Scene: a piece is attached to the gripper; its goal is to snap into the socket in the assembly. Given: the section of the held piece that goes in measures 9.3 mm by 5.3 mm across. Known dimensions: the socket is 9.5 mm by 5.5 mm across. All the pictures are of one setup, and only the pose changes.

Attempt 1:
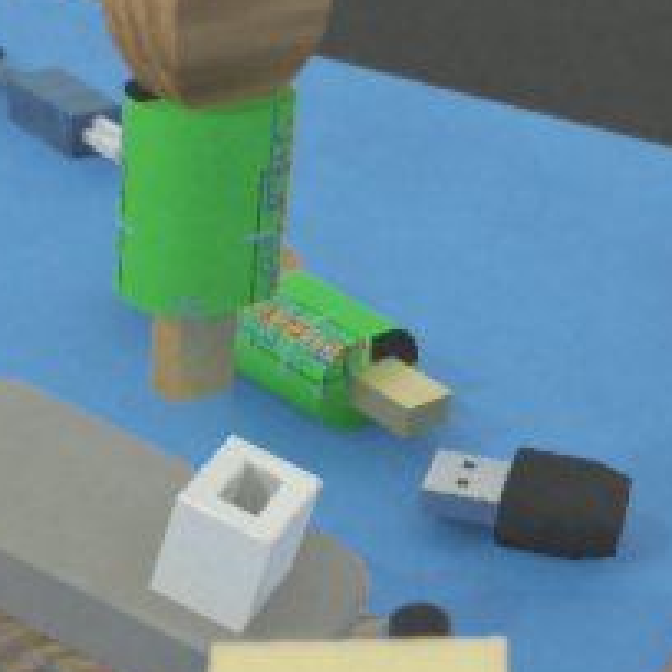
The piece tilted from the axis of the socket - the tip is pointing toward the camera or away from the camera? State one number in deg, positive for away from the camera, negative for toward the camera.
-7
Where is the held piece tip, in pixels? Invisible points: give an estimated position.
(190, 389)

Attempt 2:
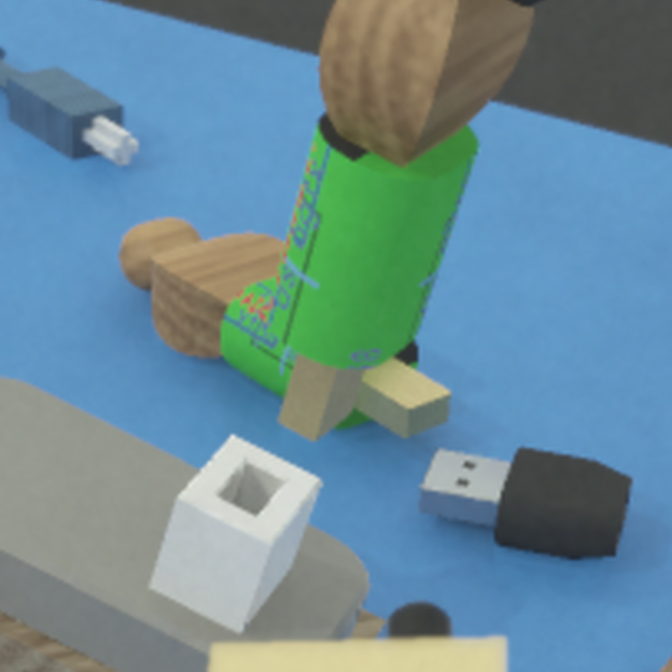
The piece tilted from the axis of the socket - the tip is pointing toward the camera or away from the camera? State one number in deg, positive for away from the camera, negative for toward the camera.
-1
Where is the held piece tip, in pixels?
(314, 418)

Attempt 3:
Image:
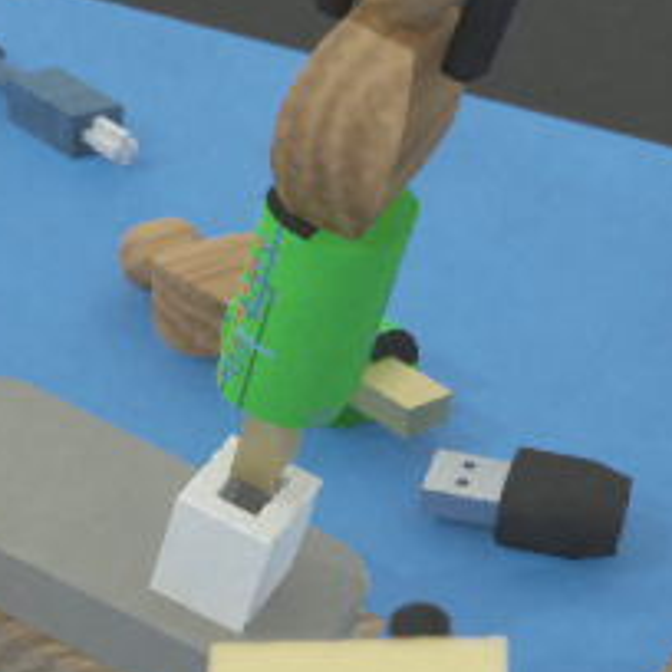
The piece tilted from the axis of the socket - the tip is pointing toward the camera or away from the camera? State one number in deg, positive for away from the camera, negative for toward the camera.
2
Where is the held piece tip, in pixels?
(262, 465)

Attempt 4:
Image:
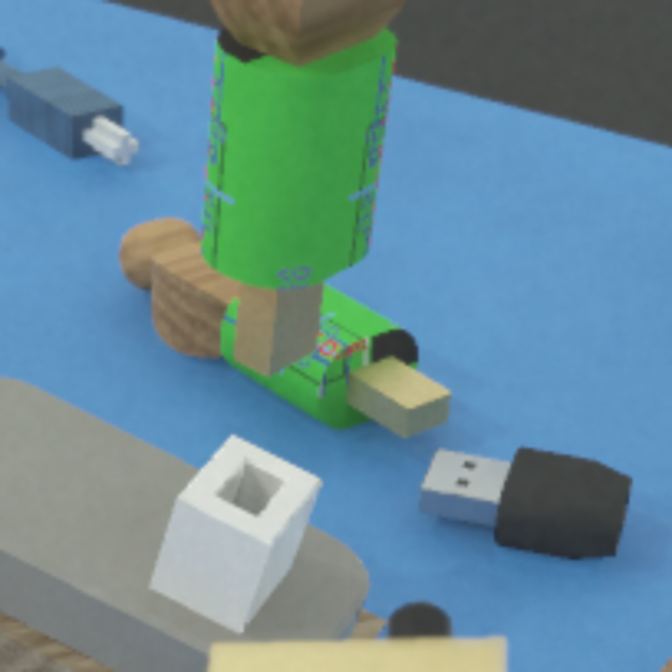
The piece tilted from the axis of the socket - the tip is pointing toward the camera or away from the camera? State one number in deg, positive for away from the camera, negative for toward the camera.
-2
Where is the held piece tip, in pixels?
(275, 356)

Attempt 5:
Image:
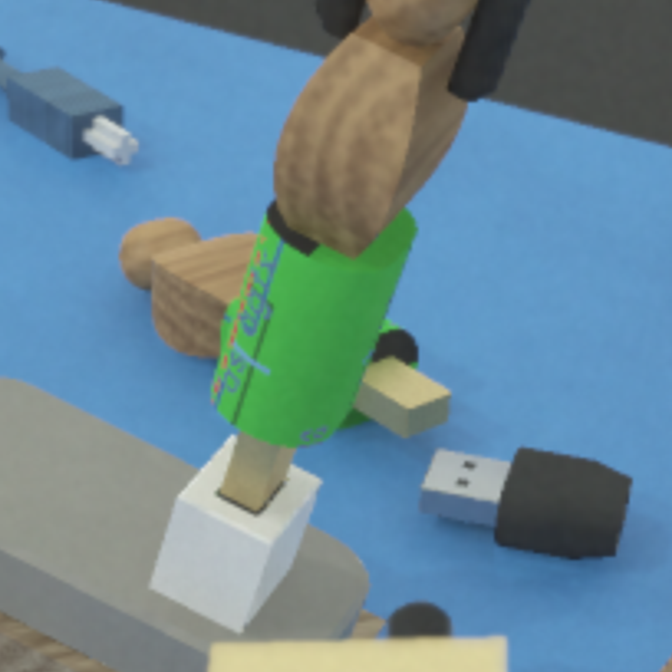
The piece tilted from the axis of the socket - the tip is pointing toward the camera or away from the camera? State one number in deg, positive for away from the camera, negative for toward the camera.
0
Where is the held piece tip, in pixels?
(252, 485)

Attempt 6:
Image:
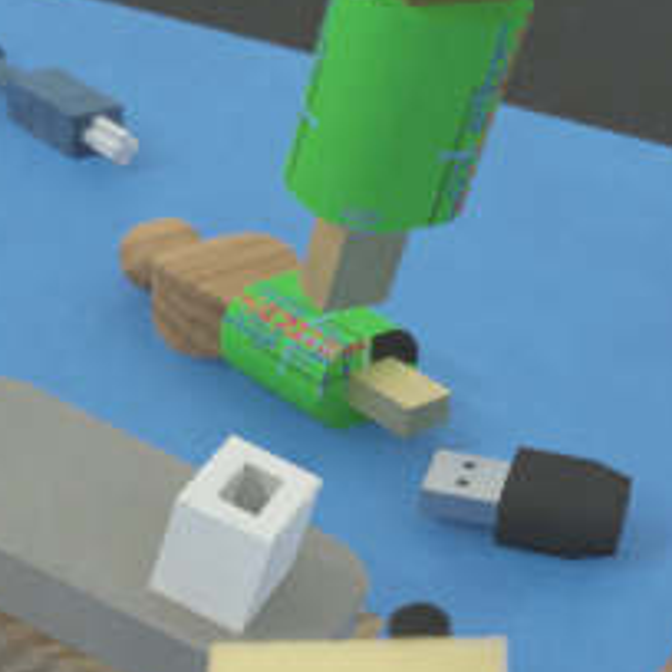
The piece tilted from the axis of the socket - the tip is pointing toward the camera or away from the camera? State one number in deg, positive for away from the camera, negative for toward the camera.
2
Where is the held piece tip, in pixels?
(341, 295)

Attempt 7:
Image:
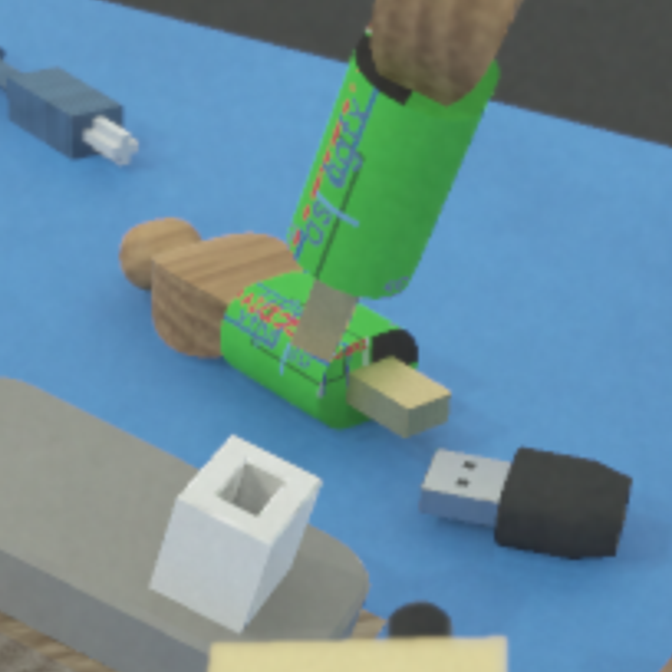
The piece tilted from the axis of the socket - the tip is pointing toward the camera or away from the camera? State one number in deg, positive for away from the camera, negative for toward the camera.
4
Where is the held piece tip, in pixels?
(319, 334)

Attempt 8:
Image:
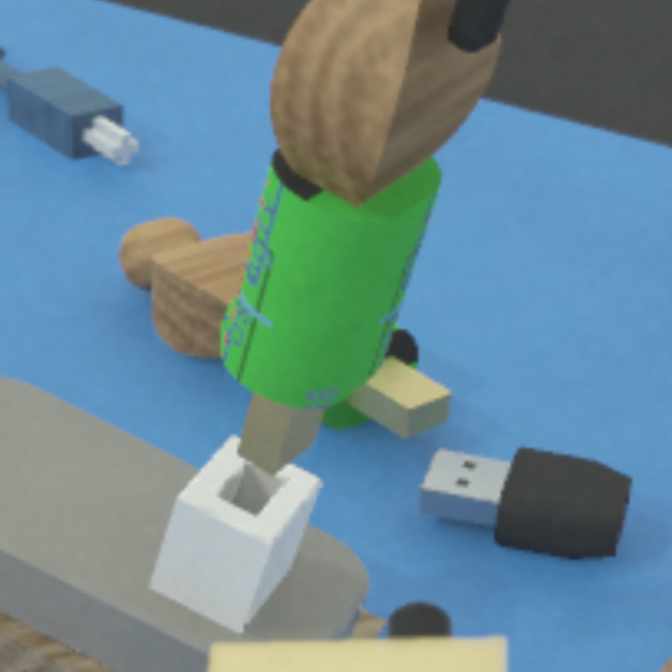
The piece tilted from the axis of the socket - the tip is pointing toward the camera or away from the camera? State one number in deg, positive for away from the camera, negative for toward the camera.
2
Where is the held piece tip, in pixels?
(275, 450)
